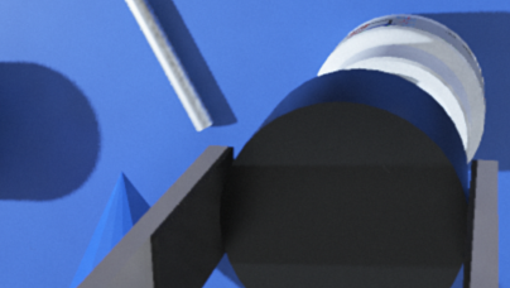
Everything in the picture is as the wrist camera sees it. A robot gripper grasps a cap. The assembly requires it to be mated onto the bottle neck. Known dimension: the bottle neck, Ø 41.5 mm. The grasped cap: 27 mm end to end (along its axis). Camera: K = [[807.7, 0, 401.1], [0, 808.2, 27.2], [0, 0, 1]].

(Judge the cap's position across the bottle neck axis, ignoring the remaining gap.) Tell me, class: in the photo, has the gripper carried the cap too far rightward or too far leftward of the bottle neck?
It has carried it too far leftward.
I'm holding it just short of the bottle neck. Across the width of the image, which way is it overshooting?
To the left.
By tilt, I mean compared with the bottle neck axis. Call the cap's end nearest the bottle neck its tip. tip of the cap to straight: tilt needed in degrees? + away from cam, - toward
-2°
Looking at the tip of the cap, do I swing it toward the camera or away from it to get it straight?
Toward
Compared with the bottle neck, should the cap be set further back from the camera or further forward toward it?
Further back
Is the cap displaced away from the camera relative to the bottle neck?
No
